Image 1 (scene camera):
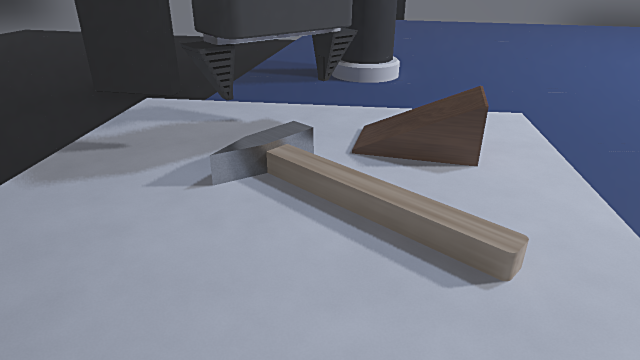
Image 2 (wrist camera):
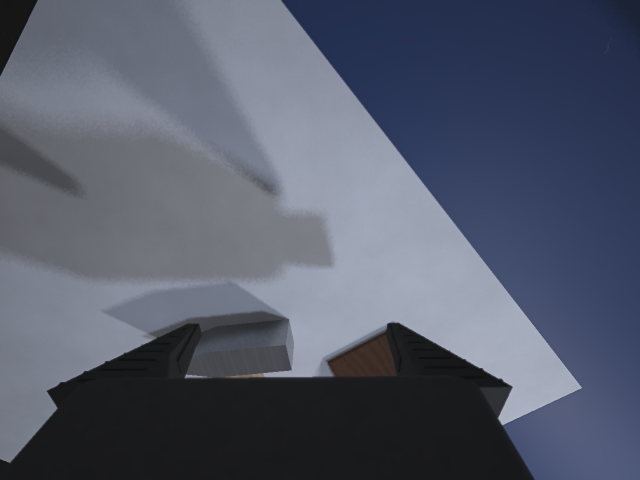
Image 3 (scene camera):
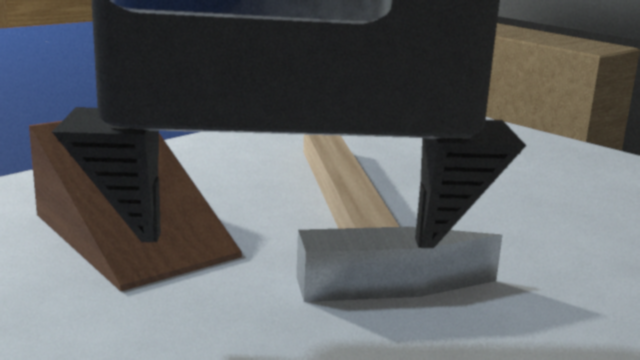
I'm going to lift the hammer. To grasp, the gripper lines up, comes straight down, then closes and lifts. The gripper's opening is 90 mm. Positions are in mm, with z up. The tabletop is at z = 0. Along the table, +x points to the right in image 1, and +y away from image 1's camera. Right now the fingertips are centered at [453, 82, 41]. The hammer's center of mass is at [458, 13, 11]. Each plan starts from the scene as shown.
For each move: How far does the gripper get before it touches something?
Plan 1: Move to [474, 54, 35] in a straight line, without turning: All the way
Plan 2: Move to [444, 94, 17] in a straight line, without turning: All the way
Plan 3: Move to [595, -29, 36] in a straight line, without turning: About 121 mm
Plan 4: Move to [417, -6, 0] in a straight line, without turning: About 64 mm
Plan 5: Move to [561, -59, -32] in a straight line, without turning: About 49 mm
